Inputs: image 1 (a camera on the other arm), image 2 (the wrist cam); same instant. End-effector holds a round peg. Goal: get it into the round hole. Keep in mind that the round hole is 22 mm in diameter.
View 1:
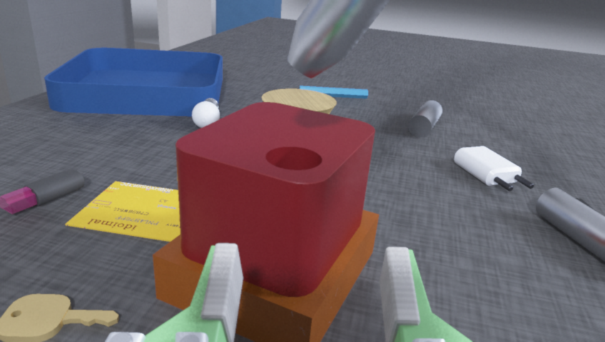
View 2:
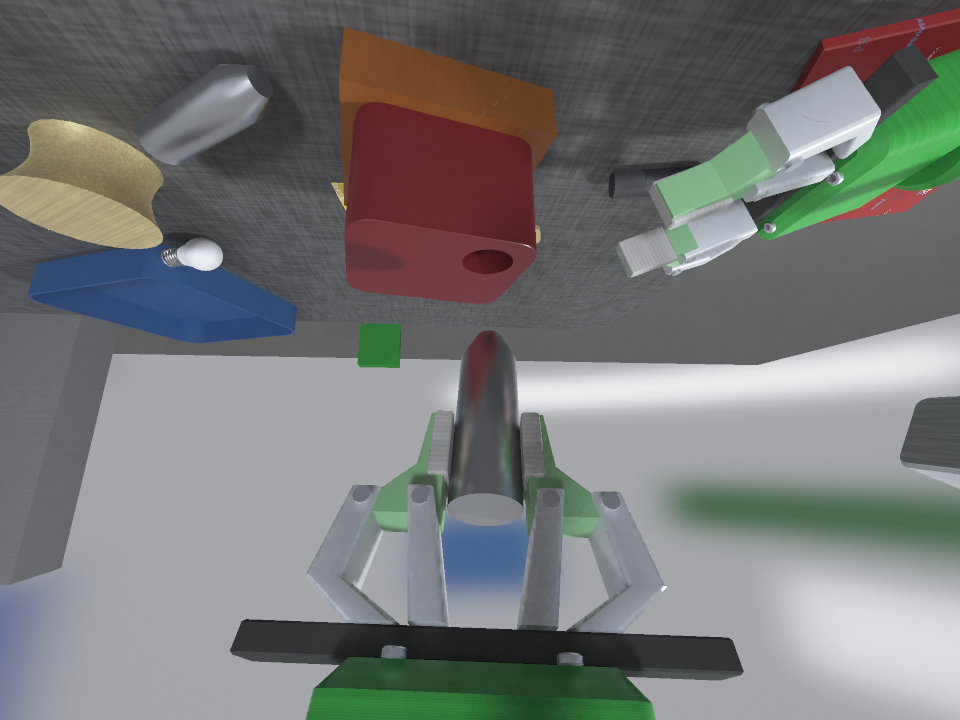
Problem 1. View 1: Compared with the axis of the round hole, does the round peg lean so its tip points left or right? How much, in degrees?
Left, 32°
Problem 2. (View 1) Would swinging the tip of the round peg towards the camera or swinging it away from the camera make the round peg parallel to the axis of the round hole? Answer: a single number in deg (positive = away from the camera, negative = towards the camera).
-1
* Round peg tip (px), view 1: (300, 68)
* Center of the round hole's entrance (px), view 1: (293, 157)
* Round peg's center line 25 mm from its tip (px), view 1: (343, 8)
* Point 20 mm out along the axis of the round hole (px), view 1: (297, 108)
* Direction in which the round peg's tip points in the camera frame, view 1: [-0.58, 0.72, 0.38]
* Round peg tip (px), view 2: (489, 340)
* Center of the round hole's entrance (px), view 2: (487, 262)
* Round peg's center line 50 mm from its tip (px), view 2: (486, 449)
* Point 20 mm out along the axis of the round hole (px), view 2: (488, 306)
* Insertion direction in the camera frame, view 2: [-0.01, -0.97, 0.25]
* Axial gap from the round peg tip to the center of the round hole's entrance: 34.9 mm
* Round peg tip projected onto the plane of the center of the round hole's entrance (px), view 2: (487, 262)
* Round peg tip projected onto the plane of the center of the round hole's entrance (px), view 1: (293, 157)
